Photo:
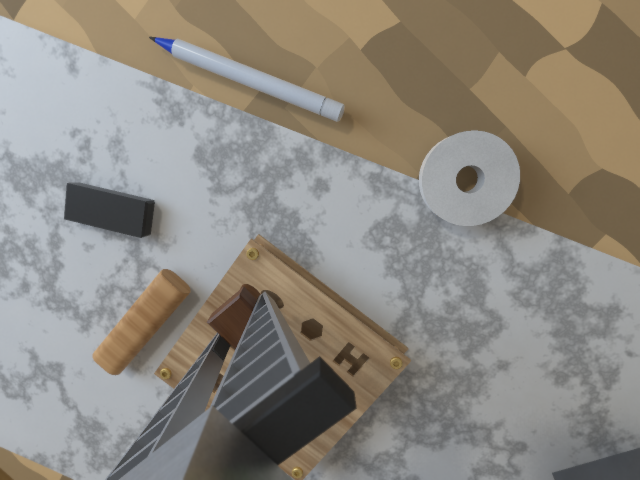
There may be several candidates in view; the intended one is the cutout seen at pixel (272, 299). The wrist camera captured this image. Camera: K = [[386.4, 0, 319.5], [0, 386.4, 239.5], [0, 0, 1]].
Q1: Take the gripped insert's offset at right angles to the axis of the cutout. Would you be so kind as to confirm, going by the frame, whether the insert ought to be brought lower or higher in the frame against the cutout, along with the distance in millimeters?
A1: Lower, 6 mm
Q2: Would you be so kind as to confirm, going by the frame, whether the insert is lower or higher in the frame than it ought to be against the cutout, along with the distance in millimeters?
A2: Higher, 6 mm
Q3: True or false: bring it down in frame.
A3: True
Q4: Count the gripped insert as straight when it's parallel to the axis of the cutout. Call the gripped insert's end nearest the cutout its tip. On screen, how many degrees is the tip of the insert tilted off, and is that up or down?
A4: 4°, up
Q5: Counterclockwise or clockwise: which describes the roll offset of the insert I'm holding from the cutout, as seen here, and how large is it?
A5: Clockwise, 13°.
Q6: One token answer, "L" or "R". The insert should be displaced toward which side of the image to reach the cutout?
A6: R
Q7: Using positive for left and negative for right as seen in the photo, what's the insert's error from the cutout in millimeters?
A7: +7 mm
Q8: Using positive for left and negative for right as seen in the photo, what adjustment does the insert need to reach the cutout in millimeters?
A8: -7 mm
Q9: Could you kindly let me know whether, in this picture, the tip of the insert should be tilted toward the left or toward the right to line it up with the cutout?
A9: The tip should be tilted toward the right.
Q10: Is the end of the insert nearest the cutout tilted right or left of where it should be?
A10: left
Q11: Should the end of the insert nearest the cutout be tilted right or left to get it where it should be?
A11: right
